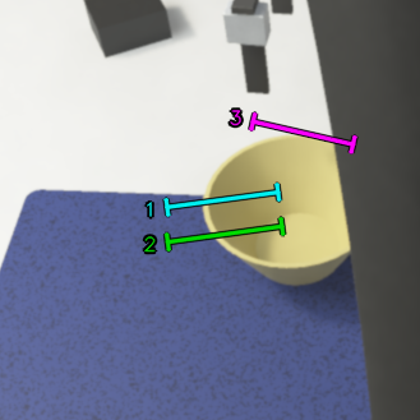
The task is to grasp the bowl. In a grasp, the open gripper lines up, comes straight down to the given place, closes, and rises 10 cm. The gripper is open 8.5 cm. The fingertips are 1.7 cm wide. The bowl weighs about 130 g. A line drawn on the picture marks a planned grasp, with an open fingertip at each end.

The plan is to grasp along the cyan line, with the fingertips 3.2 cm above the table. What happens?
It swings in the fingers, since they grip too far from its center of mass.
